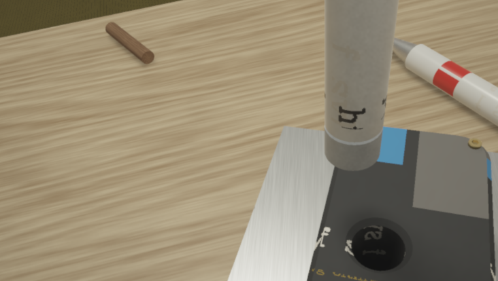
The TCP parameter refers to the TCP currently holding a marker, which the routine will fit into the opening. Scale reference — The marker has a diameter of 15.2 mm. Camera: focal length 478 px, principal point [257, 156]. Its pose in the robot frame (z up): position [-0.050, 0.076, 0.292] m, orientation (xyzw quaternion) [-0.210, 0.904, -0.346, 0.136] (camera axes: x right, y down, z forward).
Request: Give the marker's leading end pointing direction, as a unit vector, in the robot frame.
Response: [0.00, 0.00, -1.00]

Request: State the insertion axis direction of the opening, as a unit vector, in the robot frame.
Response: [0.00, 0.00, -1.00]

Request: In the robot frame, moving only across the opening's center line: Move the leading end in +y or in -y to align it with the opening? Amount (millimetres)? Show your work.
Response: Move right ≈ 10.1 mm, along [-0.97, -0.26, 0.00]
Move away from the camera ≈ -12.3 mm, along [0.26, -0.97, 0.00]
y: 10.1 × -0.26 + -12.3 × -0.97 = 9.3 mm
Answer: 9.3 mm +y

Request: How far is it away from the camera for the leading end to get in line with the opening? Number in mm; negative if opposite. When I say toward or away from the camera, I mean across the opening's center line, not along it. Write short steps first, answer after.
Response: Leading end at [351, 152], opening at [378, 244]
Gap along the axis ≈ 25.1 mm
Pushed straight in, it lands at [348, 207]
Its miss has a component of 32.8 px away from the camera
Scale that way ≈ 2.67 px/mm
Offset = 32.8 / 2.67 = 12.3 mm
Answer: -12.3

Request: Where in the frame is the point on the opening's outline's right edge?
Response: [406, 247]

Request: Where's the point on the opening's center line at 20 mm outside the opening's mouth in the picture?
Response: [384, 202]

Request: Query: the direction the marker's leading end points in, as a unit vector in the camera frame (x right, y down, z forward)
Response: [0.10, 0.68, 0.72]

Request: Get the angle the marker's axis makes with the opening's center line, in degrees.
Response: 0
